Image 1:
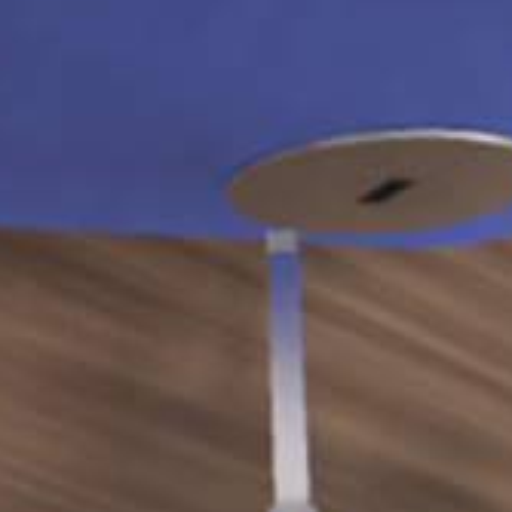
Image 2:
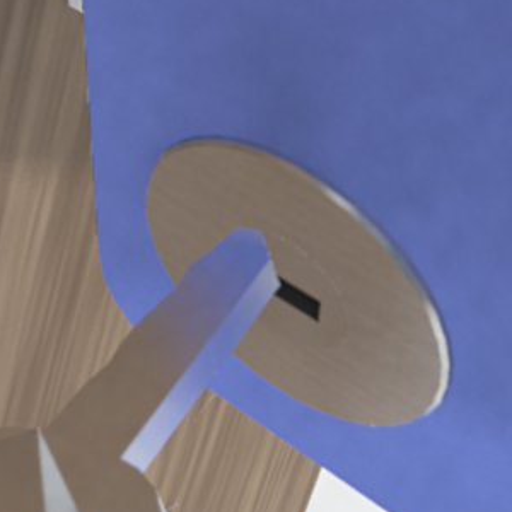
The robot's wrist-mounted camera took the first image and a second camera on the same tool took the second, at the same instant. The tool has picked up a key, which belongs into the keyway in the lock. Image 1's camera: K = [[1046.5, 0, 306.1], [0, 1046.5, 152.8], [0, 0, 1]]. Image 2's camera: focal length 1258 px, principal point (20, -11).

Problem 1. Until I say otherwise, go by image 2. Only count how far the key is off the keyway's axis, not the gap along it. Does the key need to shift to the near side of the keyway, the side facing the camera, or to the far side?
far

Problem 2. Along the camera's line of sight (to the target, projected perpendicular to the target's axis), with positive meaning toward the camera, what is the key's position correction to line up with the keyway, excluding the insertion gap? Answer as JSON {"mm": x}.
{"mm": -10.3}

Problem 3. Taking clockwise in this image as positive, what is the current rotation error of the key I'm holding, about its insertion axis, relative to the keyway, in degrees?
-23.7°

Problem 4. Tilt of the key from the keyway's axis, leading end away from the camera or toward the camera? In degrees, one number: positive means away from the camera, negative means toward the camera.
5.6

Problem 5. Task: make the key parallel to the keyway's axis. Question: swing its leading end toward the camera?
Yes

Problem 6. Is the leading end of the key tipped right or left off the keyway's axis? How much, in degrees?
Left, 4.2°

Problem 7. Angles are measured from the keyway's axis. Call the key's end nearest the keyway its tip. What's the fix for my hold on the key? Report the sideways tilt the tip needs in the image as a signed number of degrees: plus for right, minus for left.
4.2°
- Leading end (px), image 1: (281, 235)
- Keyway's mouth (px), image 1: (384, 191)
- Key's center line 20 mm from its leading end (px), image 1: (290, 460)
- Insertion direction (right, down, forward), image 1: [-0.06, -0.94, 0.33]
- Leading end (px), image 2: (253, 241)
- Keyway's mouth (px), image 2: (281, 288)
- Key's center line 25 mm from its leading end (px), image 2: (75, 471)
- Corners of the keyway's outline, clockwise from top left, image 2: (244, 254), (321, 301), (318, 322), (243, 276)
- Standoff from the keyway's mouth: 4.9 mm
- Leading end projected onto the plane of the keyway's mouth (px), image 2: (287, 204)
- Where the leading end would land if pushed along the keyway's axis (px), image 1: (278, 183)

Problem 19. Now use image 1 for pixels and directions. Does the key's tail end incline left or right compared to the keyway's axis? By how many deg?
Left, 0.5°
